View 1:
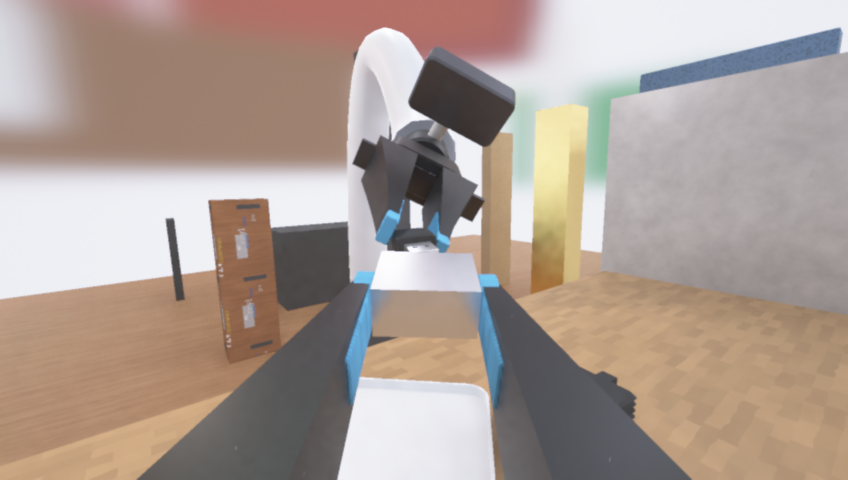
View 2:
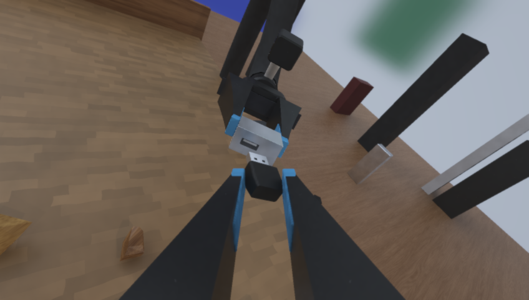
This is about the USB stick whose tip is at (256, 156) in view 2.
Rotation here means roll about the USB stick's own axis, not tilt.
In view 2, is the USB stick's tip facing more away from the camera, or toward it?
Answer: away

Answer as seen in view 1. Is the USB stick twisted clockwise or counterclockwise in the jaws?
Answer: counterclockwise
